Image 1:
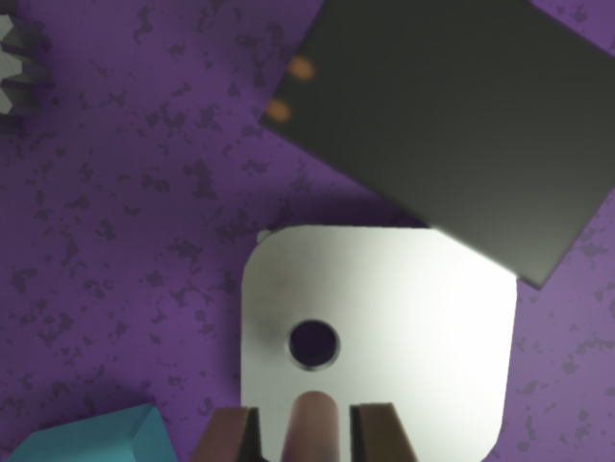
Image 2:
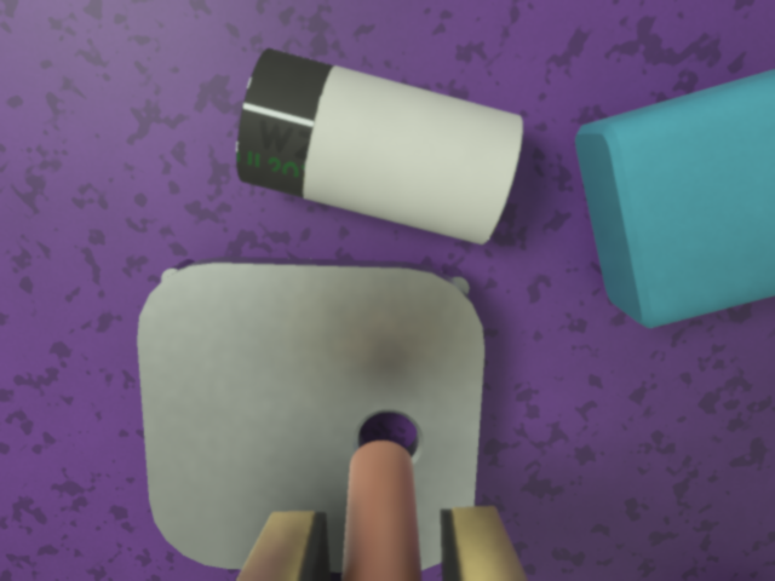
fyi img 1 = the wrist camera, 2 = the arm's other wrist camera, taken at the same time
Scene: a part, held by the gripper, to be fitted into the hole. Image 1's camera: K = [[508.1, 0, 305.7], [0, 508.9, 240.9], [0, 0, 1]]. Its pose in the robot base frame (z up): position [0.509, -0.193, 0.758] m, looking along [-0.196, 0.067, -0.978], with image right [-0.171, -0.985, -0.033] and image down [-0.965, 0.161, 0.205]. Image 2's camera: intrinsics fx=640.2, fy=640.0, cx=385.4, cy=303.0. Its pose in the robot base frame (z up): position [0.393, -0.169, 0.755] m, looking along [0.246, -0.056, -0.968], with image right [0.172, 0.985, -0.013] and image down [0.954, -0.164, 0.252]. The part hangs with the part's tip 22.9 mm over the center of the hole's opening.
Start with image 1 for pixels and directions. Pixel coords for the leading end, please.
[314, 414]

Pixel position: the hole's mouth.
[312, 345]

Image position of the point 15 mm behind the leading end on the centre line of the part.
[311, 446]

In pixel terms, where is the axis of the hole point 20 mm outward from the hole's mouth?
[310, 381]

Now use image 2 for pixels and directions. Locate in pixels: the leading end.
[381, 467]

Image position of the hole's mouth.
[388, 442]

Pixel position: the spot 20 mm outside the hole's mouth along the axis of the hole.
[387, 492]

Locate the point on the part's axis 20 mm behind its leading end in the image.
[382, 550]

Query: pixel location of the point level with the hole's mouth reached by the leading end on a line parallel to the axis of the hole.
[383, 413]

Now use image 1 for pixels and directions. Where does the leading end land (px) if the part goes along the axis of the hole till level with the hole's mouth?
[316, 368]

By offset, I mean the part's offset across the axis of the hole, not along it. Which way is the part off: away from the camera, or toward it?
away

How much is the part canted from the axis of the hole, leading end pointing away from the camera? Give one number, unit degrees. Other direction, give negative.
7

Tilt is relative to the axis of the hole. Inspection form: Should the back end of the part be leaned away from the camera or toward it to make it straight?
The back end should be leaned 7° away from the camera.

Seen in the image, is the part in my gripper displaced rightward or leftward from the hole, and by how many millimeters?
Rightward, 1.2 mm

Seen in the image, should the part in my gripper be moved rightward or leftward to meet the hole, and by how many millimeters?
Leftward, 1.2 mm

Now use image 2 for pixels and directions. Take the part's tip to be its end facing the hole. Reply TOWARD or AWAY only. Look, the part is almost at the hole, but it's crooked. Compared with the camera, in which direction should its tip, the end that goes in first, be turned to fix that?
AWAY

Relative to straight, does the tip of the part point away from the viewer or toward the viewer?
toward
